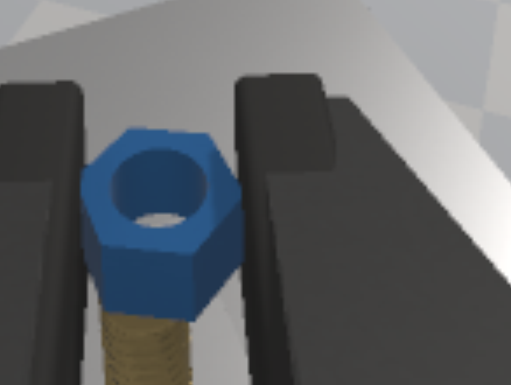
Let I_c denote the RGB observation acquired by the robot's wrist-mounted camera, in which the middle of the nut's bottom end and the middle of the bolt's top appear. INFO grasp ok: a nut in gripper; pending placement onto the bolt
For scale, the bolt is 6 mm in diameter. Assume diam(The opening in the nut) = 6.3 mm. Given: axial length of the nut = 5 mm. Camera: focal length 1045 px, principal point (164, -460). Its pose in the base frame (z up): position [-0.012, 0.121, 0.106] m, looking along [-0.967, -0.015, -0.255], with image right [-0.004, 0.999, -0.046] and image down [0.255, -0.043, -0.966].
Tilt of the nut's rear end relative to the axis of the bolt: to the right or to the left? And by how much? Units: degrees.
1° right

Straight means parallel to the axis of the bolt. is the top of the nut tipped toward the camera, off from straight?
no

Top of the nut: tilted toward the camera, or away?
Away

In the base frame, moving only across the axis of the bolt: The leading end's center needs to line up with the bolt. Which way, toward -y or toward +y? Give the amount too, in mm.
1.3 mm -y

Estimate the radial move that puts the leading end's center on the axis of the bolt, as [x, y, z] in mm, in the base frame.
[0.0, -1.3, 0.0]

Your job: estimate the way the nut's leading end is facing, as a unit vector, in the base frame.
[0.06, -0.02, -1.00]

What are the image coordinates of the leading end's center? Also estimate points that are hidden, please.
(160, 253)

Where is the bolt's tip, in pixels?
(142, 290)

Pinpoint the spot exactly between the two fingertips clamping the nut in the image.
(161, 163)

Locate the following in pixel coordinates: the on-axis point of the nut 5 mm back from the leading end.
(158, 187)

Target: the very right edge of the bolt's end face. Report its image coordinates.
(186, 286)

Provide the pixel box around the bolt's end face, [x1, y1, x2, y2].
[99, 250, 186, 333]

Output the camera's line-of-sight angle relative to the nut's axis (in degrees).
45

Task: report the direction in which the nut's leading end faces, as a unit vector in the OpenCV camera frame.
[0.03, 0.98, 0.19]

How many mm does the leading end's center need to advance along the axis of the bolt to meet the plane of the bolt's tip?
3.0 mm

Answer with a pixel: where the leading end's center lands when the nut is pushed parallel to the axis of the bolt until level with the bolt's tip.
(163, 289)
